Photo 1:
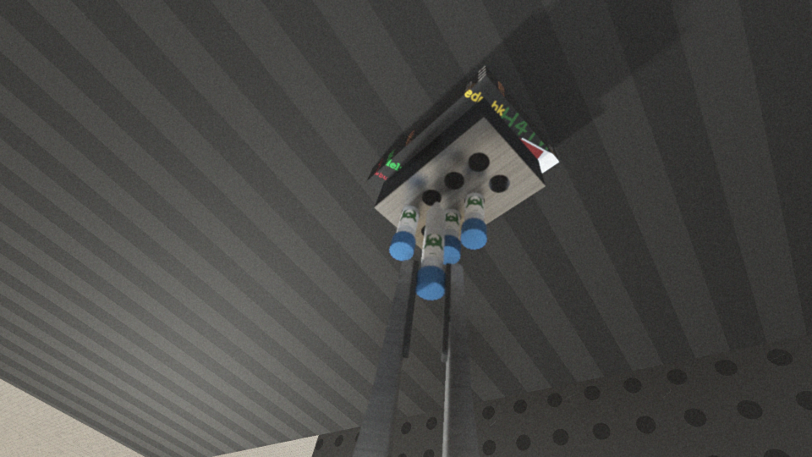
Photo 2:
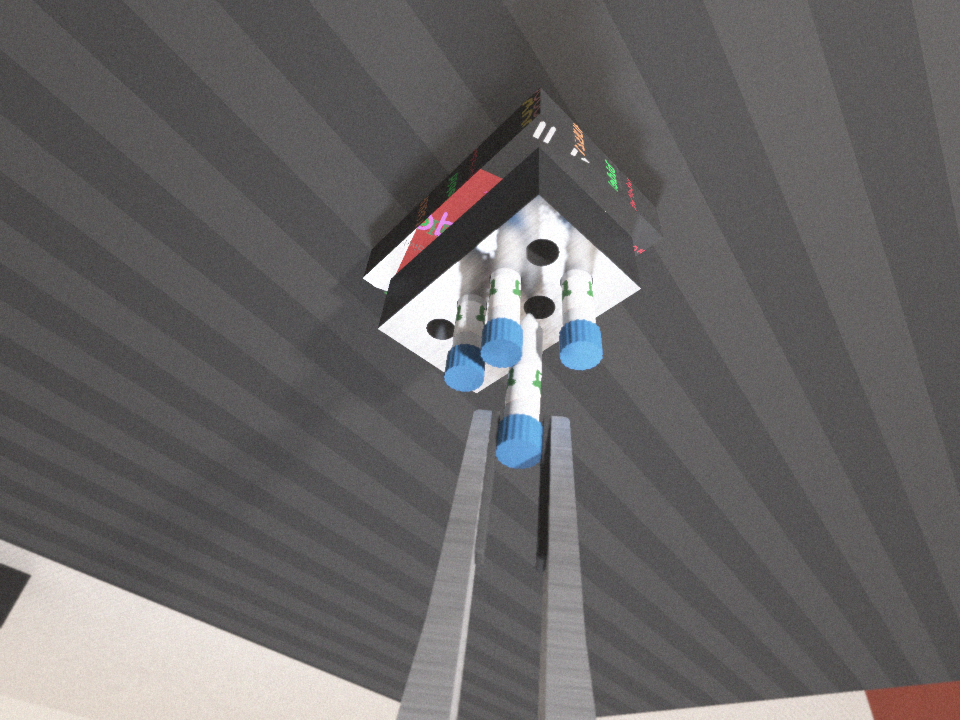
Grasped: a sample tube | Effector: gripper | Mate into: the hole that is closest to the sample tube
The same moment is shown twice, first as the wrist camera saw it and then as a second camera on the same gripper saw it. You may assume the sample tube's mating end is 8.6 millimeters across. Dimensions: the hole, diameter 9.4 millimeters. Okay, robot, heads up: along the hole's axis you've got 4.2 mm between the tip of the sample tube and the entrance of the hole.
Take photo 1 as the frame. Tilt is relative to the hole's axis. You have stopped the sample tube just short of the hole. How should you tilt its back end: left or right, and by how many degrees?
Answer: Left, 2.8°

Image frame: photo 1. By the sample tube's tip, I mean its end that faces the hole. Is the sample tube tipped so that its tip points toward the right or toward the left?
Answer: Its tip points toward the left.

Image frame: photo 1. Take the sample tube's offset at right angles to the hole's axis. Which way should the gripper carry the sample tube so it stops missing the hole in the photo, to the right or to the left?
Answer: It should carry it to the left.

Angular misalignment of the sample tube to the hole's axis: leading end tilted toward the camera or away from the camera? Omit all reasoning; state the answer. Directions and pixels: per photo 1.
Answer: toward
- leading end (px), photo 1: (437, 203)
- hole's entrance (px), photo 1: (431, 198)
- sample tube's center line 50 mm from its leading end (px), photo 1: (430, 286)
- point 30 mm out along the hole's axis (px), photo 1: (424, 236)
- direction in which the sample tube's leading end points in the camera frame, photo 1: [0.11, -0.67, 0.74]
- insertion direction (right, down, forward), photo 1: [0.15, -0.60, 0.79]
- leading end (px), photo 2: (529, 316)
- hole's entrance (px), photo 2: (539, 307)
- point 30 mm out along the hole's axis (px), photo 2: (539, 383)
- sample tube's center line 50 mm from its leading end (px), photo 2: (518, 447)
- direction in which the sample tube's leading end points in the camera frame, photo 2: [0.11, -0.67, 0.74]
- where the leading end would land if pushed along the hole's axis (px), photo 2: (529, 306)
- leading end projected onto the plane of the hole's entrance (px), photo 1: (437, 198)

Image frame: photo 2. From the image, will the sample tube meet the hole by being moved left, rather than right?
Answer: No

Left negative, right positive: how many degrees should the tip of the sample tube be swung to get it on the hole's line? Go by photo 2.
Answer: -2.1°

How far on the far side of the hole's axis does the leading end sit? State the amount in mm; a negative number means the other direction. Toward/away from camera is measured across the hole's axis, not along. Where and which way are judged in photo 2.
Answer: -0.3

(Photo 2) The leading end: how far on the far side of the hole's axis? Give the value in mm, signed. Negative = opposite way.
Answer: -0.3

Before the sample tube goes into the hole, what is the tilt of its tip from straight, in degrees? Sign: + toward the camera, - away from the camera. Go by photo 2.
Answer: -5.0°
